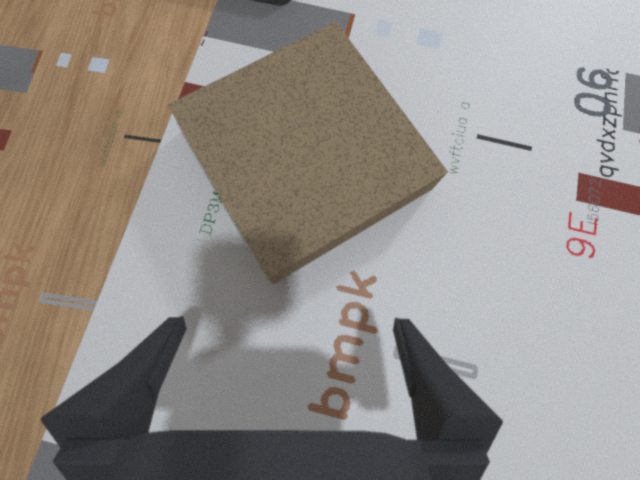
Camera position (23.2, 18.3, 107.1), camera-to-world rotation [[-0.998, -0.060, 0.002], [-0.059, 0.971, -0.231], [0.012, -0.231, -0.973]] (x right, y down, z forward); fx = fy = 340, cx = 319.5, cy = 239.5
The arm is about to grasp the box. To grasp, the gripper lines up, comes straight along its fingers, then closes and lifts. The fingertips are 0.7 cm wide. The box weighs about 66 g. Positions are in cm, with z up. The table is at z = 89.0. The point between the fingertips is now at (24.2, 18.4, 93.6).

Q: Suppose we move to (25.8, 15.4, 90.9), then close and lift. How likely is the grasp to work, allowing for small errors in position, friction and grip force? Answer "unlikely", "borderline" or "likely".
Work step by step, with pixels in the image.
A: Open fingertips: (183, 255) and (348, 256)
Their height above the table: 1.9 cm
Way in: clear.
The fingers overlap it by 1.0 cm from their tips.
They meet a corner or a slope.
That's too steep for friction to hold.
Answer: unlikely

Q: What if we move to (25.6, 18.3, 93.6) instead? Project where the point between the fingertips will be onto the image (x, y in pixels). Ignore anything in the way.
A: (252, 317)

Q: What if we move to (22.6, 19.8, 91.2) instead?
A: (327, 355)
